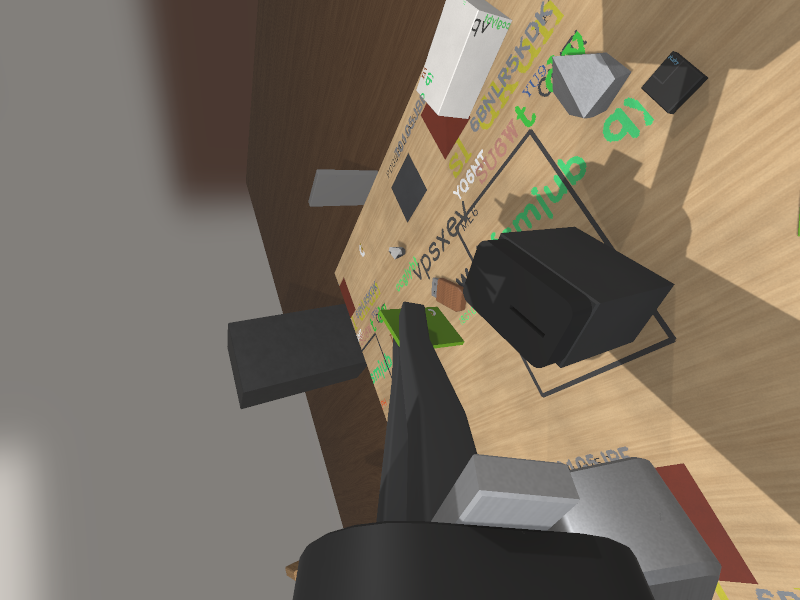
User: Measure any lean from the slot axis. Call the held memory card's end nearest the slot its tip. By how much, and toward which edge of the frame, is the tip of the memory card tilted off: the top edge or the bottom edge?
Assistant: 6° toward the bottom edge

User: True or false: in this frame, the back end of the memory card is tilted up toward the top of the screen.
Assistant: True

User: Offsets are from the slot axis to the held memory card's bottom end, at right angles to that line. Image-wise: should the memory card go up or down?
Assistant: Down

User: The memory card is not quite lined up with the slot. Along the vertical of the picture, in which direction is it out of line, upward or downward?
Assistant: Upward

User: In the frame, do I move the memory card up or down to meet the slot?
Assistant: down

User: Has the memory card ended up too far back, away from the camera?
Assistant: Yes

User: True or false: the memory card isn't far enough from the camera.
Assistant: False

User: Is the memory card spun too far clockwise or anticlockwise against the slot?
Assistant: clockwise

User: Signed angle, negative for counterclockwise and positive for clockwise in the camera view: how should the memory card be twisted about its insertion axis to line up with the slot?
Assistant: -3°

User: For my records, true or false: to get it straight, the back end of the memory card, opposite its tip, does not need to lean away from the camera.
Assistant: False

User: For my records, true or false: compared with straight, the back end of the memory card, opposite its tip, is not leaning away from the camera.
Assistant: True

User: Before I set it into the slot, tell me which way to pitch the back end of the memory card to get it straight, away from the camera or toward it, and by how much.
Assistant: Away from the camera by 4°
